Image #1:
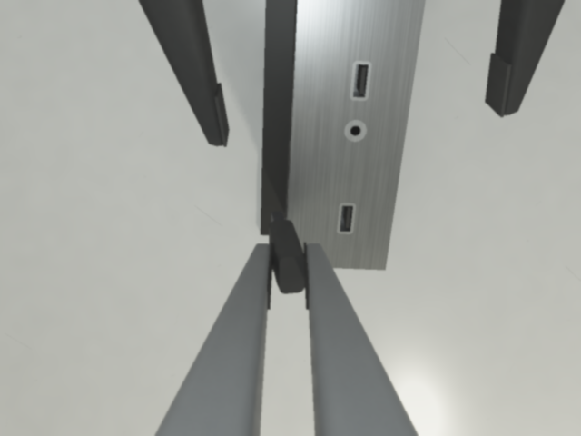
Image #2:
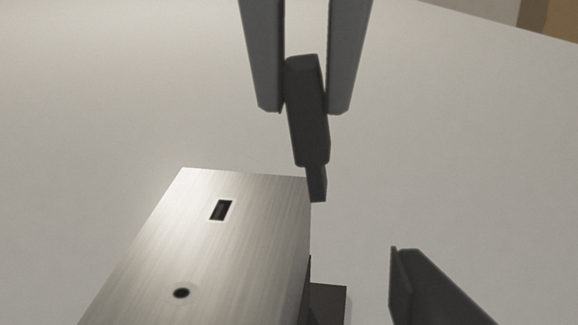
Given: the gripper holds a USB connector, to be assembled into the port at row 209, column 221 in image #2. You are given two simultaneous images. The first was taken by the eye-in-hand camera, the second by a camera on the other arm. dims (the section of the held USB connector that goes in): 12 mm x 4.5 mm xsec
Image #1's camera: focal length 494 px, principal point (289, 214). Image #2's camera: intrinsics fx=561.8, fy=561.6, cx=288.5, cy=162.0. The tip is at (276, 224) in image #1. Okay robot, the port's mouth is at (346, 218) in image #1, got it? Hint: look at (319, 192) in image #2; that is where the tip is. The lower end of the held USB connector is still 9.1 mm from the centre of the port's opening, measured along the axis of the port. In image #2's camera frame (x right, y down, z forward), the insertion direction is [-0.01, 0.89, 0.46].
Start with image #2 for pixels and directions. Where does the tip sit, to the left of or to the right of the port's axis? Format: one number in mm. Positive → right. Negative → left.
28.9
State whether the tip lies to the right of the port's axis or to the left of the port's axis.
right
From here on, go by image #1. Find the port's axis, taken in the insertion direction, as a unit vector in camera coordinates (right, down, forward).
[0.00, -0.42, 0.91]
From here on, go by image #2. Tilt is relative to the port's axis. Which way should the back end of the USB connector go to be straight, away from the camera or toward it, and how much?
Toward the camera, 2 degrees.
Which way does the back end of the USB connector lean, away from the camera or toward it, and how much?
Away from the camera, 2 degrees.
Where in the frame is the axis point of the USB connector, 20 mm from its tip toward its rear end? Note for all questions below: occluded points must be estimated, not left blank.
(309, 128)
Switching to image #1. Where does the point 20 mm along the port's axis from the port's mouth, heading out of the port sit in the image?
(351, 240)
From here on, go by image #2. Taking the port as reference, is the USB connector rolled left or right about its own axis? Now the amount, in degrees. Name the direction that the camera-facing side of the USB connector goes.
3° right
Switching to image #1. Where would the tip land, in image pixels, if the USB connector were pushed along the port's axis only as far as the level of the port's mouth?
(277, 214)
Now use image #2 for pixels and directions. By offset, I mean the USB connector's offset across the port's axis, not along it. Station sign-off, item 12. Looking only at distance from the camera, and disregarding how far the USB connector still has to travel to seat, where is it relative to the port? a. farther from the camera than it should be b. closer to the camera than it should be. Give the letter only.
b
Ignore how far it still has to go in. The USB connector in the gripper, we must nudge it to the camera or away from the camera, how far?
Away from the camera, 5.8 mm.
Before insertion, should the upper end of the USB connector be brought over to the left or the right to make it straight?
right
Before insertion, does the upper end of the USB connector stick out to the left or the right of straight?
left
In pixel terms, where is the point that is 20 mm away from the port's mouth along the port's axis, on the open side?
(217, 150)
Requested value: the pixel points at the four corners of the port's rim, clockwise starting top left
(218, 199), (233, 200), (223, 221), (207, 220)
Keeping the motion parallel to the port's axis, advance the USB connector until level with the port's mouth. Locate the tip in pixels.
(318, 219)
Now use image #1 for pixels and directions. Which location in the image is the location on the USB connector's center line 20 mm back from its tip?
(283, 248)
